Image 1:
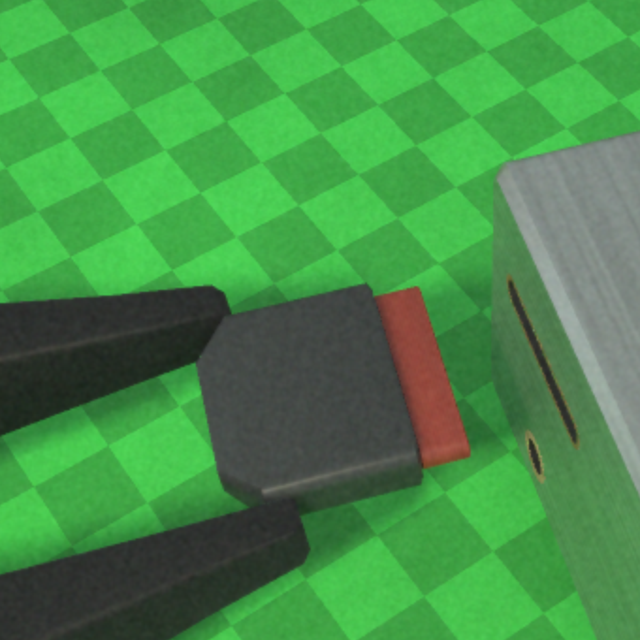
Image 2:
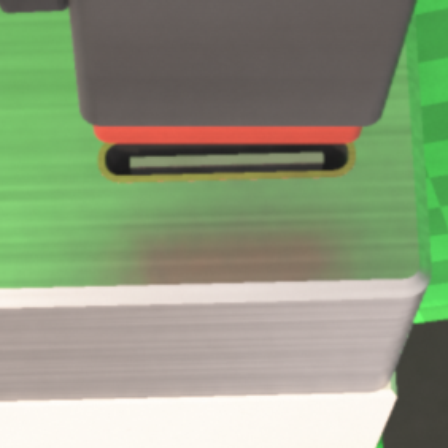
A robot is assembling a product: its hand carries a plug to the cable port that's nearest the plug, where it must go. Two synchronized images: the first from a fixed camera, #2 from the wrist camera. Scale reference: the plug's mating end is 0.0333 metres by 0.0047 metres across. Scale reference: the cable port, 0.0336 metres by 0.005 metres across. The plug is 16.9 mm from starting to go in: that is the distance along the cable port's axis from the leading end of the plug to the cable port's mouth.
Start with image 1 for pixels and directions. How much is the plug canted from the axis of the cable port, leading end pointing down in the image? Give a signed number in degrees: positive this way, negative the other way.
+1

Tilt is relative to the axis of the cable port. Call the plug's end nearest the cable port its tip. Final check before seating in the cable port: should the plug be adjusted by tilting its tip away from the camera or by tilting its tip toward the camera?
It should be adjusted by tilting its tip 4° away from the camera.

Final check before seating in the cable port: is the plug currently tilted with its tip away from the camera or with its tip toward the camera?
It is tilted with its tip 4° toward the camera.

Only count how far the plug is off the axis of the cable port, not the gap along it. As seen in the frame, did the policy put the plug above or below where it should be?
Above

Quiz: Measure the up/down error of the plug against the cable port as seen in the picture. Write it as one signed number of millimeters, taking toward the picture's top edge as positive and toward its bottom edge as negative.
+2.7 mm

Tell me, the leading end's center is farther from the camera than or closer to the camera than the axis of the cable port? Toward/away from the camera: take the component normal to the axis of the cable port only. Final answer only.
closer

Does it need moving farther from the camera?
Yes.

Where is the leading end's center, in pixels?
(443, 368)

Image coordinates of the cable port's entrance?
(541, 359)

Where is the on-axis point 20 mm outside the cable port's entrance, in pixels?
(426, 390)

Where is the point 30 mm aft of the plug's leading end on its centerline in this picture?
(259, 414)

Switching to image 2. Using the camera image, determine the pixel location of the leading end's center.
(227, 127)

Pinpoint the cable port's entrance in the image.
(226, 156)

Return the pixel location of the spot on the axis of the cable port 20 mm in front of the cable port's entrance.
(226, 79)

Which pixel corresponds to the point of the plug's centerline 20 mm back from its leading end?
(237, 29)

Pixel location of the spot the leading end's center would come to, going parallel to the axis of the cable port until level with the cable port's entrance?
(227, 188)

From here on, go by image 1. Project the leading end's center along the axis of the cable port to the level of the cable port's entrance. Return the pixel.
(542, 342)

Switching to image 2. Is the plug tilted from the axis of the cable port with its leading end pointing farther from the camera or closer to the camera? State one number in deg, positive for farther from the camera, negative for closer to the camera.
-2

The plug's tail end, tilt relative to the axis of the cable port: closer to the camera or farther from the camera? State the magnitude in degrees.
farther, 2°

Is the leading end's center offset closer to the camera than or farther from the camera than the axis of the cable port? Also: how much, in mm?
closer, 4.8 mm

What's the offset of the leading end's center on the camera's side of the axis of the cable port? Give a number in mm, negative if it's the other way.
+4.8
